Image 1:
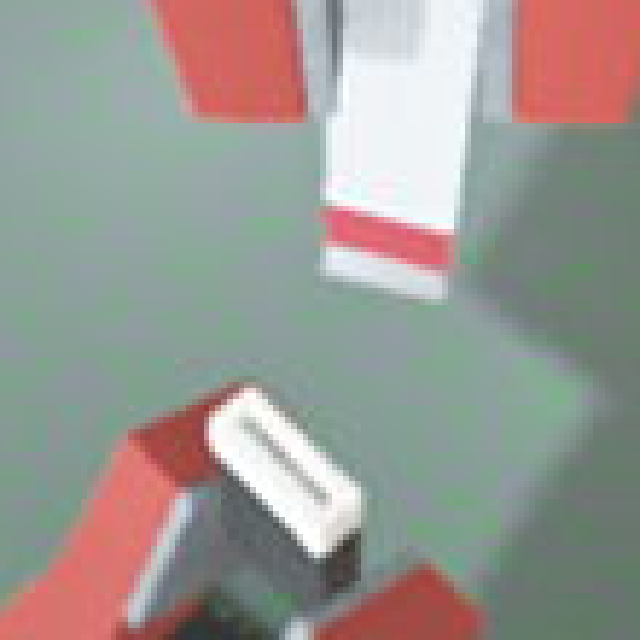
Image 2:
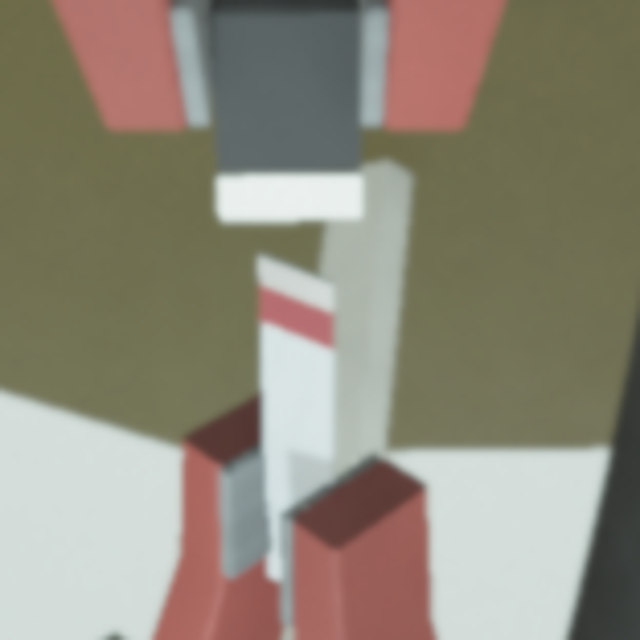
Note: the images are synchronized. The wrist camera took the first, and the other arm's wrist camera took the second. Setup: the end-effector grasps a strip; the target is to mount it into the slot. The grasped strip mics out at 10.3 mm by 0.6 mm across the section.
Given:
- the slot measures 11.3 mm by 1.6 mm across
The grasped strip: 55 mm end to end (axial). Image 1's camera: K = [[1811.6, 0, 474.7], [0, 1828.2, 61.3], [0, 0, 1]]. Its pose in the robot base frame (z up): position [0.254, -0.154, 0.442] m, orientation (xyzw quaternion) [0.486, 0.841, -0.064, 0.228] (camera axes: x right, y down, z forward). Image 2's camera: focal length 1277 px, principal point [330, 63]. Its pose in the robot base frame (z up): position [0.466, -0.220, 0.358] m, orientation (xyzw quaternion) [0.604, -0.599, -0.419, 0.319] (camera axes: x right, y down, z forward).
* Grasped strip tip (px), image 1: [384, 283]
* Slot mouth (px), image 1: [284, 457]
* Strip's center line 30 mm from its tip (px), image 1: [402, 51]
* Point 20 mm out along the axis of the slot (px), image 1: [277, 337]
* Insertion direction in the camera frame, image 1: [-0.05, 0.63, 0.77]
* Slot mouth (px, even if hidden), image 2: [291, 205]
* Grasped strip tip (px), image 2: [296, 269]
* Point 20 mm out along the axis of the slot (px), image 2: [297, 357]
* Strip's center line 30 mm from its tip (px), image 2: [299, 456]
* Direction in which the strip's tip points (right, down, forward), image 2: [0.00, -0.88, -0.47]
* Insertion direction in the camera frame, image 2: [-0.02, -0.89, -0.45]
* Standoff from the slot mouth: 16.2 mm
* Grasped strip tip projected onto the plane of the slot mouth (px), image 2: [292, 150]
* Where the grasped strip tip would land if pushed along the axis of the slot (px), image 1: [381, 381]

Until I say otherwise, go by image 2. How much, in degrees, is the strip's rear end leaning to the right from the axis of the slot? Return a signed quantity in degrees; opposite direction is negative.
-1

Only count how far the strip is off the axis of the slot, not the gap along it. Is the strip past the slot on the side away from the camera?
Yes

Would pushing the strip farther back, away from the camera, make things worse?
Yes

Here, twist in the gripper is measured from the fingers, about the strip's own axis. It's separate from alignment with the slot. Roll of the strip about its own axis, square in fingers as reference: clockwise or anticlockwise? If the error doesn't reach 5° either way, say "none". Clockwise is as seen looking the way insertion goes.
Clockwise

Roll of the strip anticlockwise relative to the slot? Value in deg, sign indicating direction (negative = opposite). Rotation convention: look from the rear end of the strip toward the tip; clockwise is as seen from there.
31

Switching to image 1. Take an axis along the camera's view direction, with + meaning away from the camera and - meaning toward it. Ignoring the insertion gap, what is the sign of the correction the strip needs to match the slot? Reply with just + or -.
-

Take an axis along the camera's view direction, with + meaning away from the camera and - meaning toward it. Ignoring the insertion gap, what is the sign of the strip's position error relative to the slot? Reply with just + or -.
+
